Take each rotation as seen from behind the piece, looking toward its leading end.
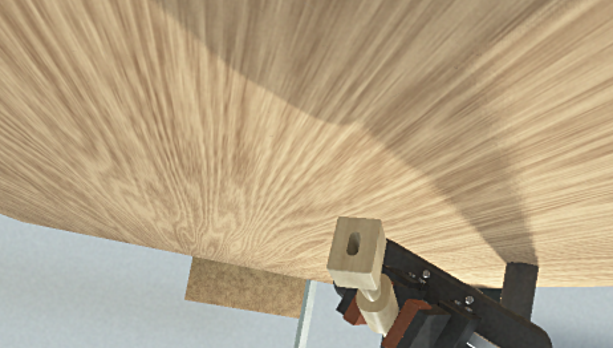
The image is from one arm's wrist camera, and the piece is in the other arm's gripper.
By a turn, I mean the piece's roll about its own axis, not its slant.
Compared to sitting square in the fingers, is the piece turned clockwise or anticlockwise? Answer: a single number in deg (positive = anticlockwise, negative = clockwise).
-26.6
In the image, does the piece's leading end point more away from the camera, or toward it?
Toward
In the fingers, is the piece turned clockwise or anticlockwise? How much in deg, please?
Clockwise, 26.6°
